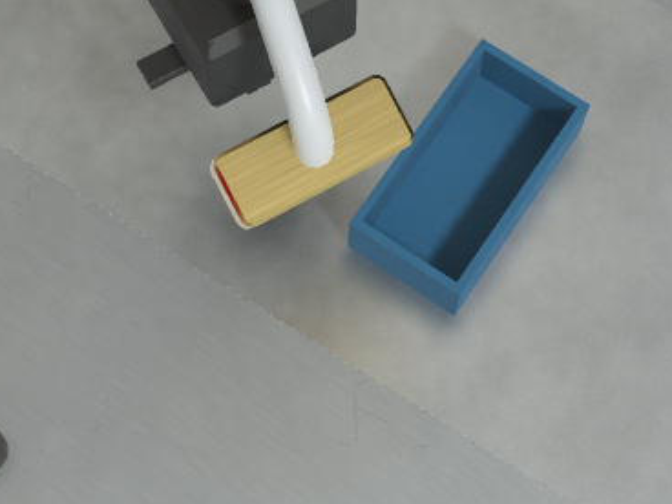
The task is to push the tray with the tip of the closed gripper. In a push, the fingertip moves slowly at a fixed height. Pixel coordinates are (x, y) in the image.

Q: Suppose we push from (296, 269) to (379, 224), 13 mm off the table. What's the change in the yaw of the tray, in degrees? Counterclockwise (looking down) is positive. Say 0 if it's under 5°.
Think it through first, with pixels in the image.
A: In the image, it goes mostly right.
The center of mass is at (467, 178).
The push's line passes through the center of mass.
Pushing right, through the center of mass, slides it with almost no turn.
Answer: 0
